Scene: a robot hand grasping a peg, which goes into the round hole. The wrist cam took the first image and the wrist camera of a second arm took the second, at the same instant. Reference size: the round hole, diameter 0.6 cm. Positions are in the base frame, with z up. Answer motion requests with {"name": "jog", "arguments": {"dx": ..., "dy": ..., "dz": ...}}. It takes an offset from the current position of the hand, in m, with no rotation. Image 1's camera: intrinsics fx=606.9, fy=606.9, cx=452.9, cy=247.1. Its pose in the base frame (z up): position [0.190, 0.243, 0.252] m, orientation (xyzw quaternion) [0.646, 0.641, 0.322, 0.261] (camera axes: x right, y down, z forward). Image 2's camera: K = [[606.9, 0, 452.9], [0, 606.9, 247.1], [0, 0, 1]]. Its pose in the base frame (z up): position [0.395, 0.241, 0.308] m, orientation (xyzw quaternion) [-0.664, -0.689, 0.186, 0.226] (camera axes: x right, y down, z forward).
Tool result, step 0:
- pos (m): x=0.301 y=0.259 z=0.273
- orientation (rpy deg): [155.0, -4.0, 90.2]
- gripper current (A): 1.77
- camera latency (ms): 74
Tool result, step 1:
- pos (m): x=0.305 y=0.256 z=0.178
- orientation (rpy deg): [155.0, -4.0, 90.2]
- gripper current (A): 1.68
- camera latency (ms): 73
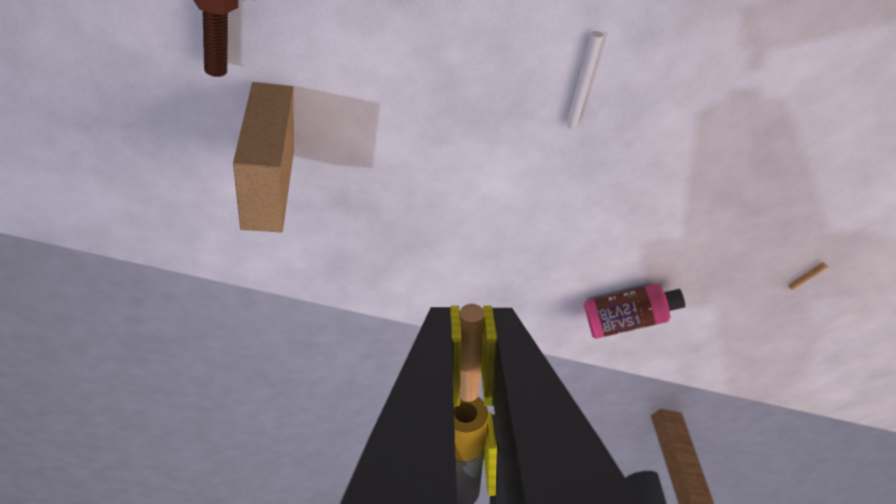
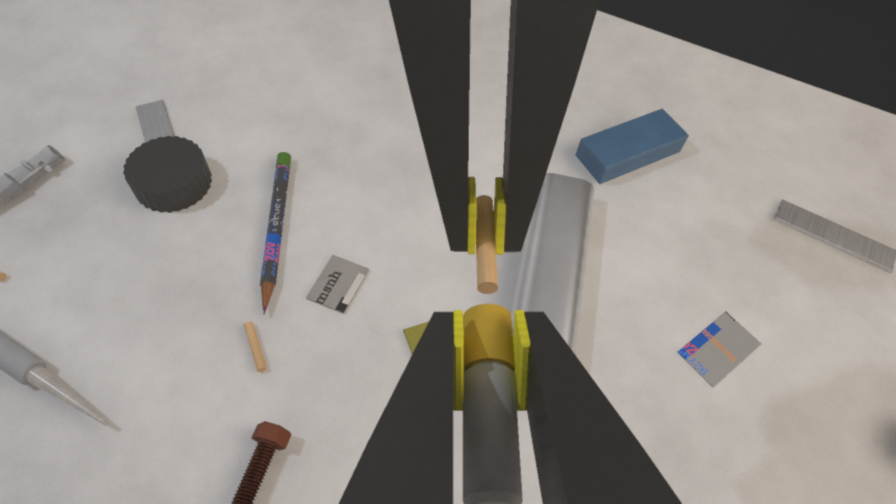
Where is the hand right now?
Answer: x=0.305 y=0.256 z=0.178
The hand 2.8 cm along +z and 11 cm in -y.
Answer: {"name": "jog", "arguments": {"dx": 0.000, "dy": -0.110, "dz": 0.028}}
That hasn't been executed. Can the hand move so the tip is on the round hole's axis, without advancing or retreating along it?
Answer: {"name": "jog", "arguments": {"dx": 0.000, "dy": 0.000, "dz": 0.000}}
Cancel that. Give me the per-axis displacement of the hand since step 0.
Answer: x=0.004 y=-0.003 z=-0.095
